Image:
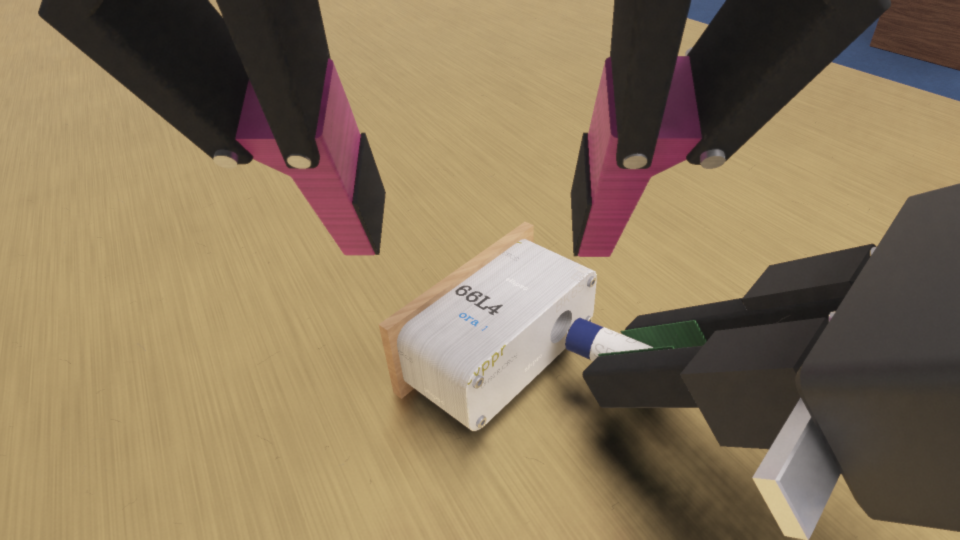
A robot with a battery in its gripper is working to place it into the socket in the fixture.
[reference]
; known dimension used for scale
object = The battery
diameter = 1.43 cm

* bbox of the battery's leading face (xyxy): [564, 317, 582, 349]
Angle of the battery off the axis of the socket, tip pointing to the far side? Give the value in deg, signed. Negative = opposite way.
-2
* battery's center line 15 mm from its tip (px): (606, 347)
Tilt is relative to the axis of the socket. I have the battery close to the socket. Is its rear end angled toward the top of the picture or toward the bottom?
Top
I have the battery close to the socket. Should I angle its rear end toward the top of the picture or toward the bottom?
Bottom
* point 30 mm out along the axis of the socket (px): (624, 361)
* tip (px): (573, 333)
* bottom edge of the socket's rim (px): (552, 342)
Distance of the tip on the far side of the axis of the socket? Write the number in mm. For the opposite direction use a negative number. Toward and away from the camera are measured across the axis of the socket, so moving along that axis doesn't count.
0
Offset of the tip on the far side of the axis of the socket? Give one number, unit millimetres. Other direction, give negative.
0
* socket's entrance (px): (561, 326)
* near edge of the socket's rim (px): (554, 323)
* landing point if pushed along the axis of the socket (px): (561, 326)
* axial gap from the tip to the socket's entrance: 6 mm
